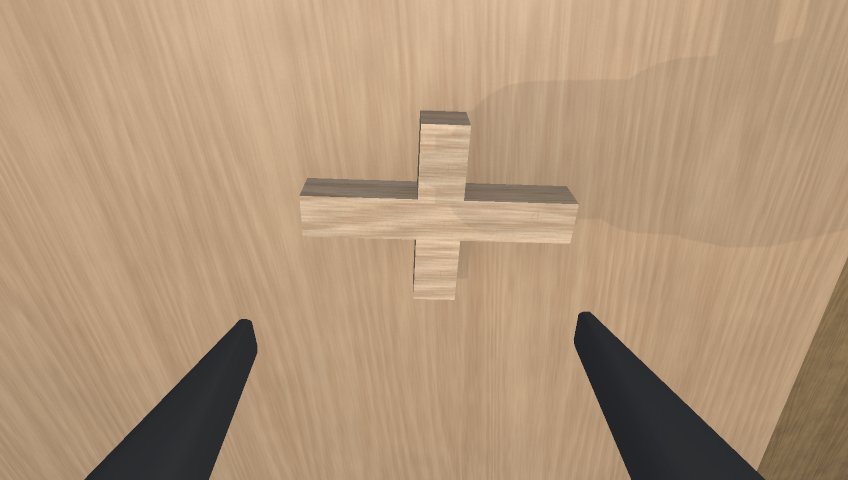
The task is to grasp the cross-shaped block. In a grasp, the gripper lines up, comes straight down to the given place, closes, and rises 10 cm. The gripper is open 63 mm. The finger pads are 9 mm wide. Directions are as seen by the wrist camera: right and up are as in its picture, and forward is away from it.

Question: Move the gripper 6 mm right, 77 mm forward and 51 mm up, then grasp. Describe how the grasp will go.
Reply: It's held firmly, and lifts cleanly.
